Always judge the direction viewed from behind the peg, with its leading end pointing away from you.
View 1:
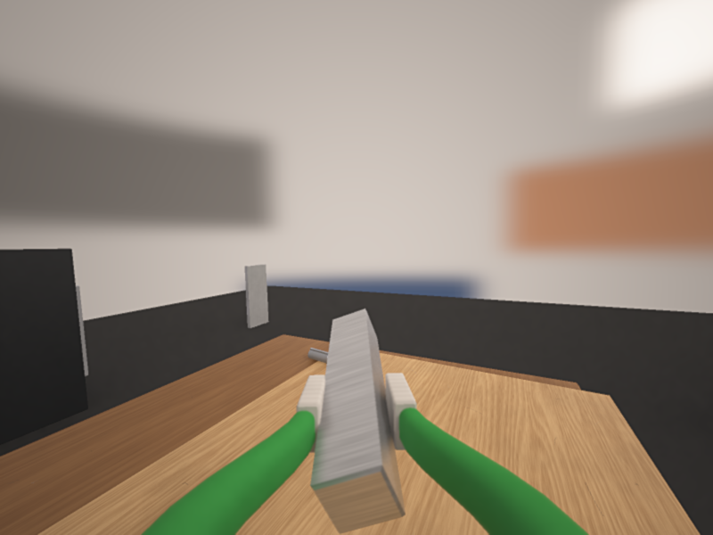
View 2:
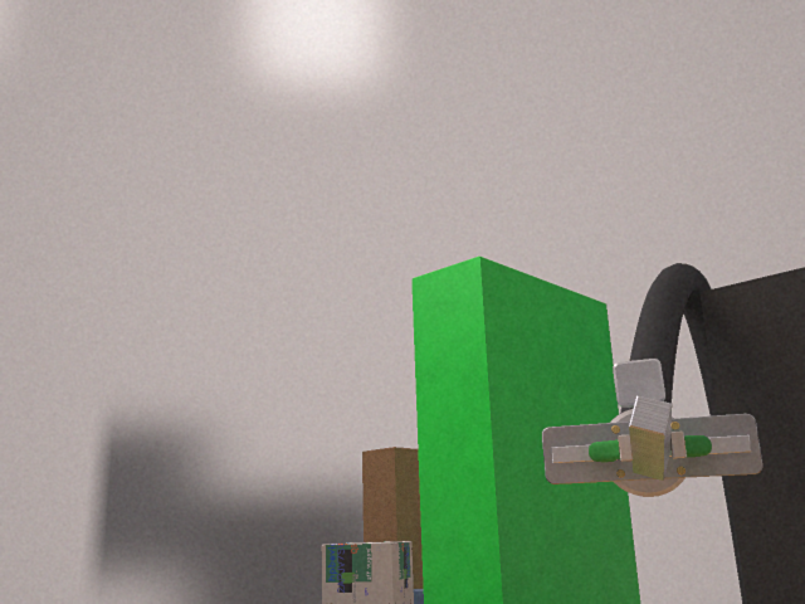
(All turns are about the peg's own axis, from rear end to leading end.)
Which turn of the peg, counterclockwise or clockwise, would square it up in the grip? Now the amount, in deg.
20° clockwise

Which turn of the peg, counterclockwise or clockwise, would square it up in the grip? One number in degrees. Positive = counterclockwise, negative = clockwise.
-20
